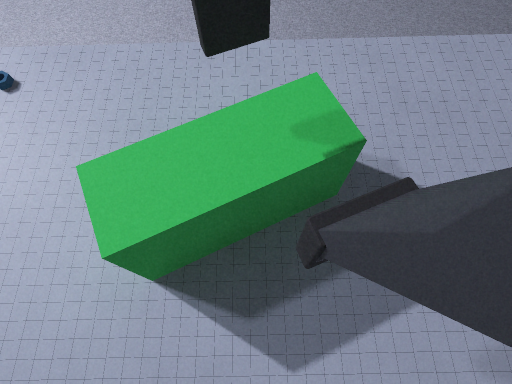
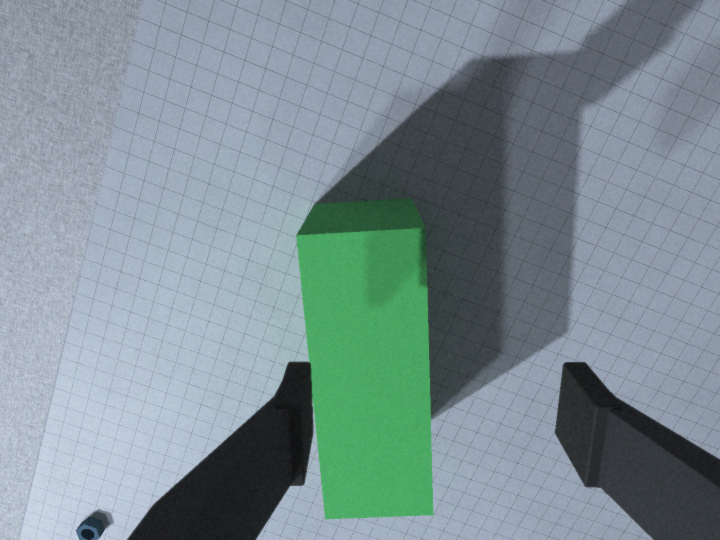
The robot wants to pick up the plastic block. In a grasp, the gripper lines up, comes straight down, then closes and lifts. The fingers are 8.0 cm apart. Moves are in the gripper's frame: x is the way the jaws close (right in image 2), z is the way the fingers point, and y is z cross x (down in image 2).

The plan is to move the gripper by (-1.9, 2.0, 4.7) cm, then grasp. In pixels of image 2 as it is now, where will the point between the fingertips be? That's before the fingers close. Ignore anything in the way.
(374, 380)

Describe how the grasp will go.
It's held firmly, and lifts cleanly.

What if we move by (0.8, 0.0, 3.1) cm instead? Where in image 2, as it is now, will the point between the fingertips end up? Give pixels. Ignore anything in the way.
(447, 356)

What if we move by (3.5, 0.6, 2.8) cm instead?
(517, 372)
